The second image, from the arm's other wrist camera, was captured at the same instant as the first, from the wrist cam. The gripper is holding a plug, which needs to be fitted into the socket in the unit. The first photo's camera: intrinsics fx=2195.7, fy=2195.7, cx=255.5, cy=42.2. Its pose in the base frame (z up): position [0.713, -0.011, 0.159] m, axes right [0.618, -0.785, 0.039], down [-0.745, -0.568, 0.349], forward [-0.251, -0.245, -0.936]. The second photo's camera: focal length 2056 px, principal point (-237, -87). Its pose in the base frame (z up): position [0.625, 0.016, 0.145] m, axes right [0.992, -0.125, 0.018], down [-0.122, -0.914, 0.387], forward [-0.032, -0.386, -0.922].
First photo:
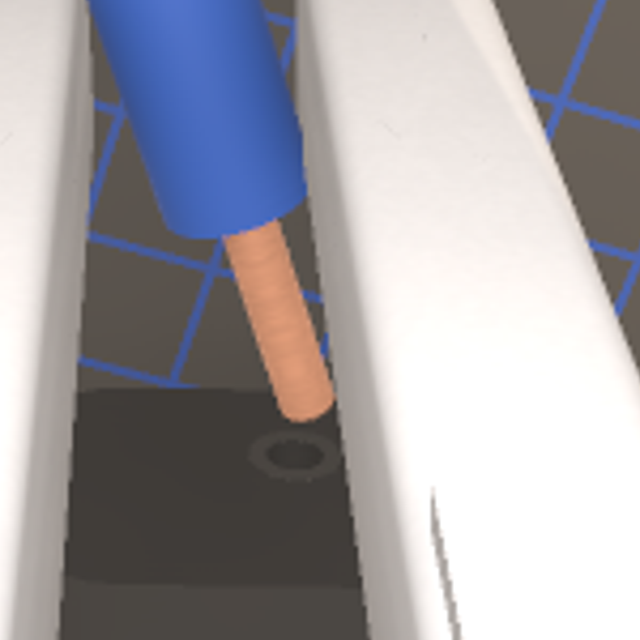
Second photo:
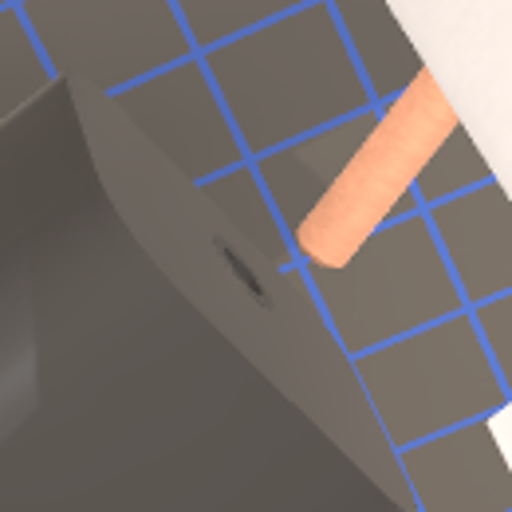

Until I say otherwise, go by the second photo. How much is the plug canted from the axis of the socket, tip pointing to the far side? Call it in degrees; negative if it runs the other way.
13.1
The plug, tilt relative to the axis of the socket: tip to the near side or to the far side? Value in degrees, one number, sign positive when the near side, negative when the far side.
-13.1
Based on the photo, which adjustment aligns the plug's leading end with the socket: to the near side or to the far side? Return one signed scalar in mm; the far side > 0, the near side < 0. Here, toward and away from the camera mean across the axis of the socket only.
1.7
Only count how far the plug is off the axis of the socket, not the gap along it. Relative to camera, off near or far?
Near
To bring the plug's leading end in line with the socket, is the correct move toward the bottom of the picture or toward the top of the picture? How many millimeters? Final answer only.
up, 2.0 mm
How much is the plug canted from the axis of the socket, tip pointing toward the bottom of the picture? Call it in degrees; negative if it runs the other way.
13.8
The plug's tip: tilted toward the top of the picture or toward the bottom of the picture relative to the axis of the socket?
down
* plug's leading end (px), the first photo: (309, 409)
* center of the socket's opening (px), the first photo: (295, 455)
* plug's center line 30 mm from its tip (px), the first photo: (188, 40)
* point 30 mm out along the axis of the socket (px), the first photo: (316, 73)
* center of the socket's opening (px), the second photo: (243, 272)
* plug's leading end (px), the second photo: (315, 253)
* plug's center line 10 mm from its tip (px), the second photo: (399, 147)
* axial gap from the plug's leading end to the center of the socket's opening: 5.2 mm
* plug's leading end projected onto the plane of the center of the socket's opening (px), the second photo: (257, 297)
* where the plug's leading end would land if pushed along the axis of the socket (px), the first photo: (306, 473)
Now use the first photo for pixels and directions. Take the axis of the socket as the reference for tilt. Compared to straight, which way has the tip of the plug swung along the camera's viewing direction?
Away from the camera
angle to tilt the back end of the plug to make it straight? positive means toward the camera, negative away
-4.6°
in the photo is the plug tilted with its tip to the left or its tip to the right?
right
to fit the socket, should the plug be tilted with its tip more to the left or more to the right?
left
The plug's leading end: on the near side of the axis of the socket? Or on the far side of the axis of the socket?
near side
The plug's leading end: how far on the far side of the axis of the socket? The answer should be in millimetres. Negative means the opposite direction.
-2.4
